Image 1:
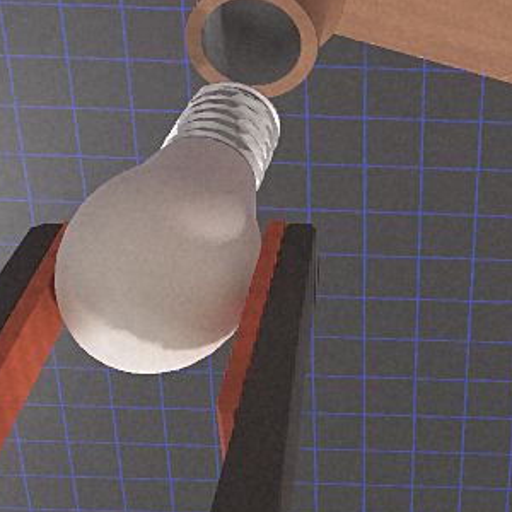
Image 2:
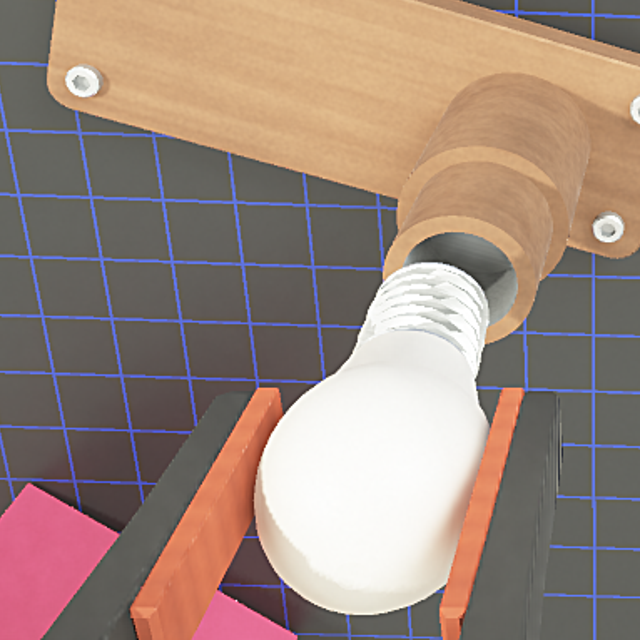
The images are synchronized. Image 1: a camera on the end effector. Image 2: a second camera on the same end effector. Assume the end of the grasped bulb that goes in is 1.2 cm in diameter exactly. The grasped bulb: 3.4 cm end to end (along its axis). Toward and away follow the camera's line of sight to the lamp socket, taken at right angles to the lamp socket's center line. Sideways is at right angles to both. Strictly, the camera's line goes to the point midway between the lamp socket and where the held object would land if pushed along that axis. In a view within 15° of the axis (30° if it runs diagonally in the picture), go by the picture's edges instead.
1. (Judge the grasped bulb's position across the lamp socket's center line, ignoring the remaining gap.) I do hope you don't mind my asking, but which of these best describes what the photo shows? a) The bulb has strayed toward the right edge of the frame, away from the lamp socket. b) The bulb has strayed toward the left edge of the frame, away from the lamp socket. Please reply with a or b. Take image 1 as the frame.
a
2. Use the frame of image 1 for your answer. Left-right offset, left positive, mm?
-1.6 mm
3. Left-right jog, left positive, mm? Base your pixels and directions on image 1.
1.6 mm
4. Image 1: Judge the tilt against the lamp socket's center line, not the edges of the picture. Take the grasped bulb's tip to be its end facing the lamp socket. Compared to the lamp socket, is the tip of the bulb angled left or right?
Right.
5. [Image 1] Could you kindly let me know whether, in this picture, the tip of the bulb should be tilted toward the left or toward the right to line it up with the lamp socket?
The tip should be tilted toward the left.
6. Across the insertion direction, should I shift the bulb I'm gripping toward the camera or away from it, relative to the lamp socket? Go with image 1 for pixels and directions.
I should shift it toward the camera.
